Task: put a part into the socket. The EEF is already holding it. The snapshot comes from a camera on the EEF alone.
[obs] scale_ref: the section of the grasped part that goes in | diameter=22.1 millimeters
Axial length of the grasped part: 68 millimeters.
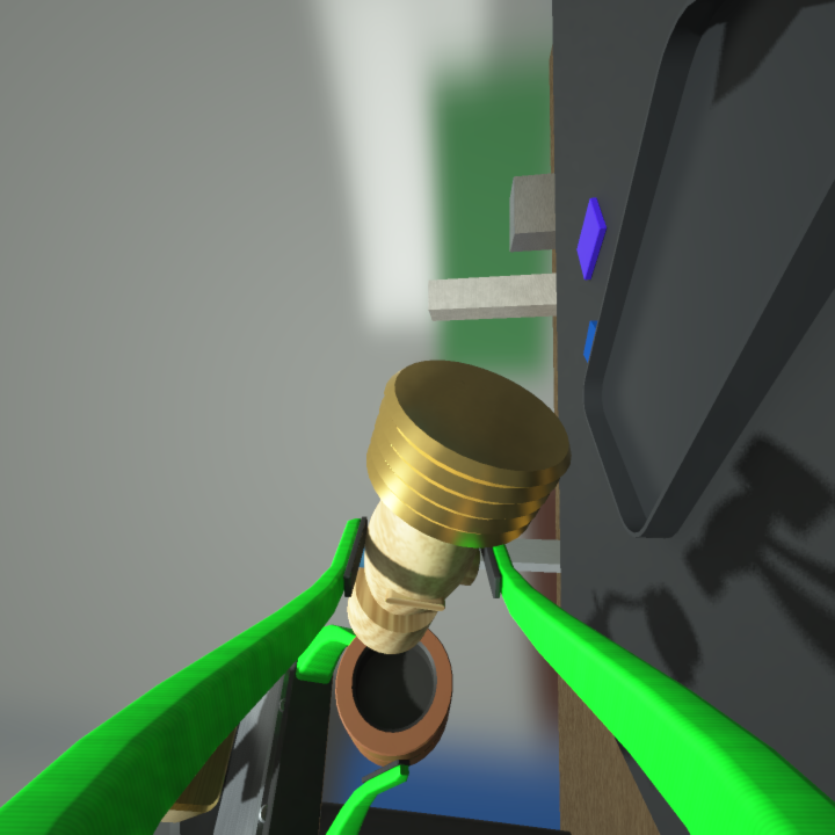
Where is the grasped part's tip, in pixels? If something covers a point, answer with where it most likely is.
[388, 611]
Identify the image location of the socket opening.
[394, 678]
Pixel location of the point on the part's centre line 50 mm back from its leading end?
[448, 480]
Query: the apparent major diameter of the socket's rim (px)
93 px
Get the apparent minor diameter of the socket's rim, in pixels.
79 px
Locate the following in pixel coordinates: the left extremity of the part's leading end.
[348, 613]
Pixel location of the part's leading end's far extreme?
[382, 575]
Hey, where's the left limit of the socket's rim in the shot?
[354, 688]
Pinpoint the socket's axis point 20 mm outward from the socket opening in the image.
[391, 655]
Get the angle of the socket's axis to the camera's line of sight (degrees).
15 degrees
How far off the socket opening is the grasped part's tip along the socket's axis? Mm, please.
30.7 mm
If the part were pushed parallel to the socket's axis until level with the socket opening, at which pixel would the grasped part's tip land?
[393, 651]
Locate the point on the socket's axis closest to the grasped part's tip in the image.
[388, 641]
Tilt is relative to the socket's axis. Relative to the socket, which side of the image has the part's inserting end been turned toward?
Left
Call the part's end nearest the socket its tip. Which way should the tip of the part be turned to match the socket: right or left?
Right
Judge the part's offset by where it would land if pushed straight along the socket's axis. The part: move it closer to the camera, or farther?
Closer
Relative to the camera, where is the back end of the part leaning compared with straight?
Away from the camera
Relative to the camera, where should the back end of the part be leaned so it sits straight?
Toward the camera
